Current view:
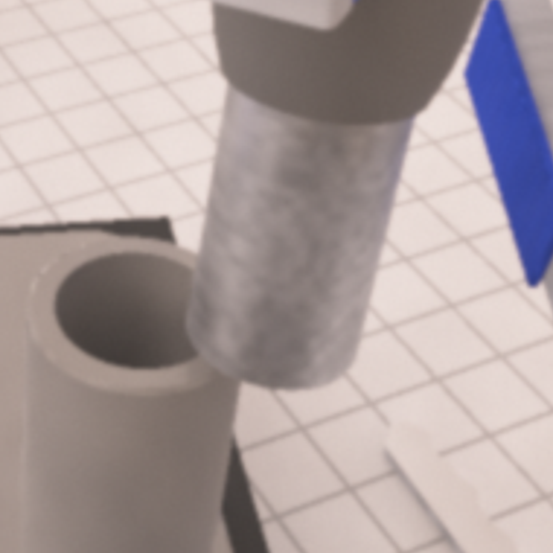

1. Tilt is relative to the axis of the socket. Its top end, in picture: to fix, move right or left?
left
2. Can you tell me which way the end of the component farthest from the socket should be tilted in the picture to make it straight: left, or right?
Left
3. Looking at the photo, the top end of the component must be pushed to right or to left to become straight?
left
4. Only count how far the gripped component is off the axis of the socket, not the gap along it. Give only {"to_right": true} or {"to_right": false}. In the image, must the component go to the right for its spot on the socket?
{"to_right": false}
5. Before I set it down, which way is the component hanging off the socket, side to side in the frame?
Right
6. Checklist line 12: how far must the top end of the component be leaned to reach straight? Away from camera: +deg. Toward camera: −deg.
-11°
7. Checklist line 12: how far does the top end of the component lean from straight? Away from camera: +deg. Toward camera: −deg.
11°
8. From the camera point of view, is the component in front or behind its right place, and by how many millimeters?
In front, 3 mm
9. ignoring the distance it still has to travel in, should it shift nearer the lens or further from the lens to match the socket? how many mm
further from the lens, 3 mm
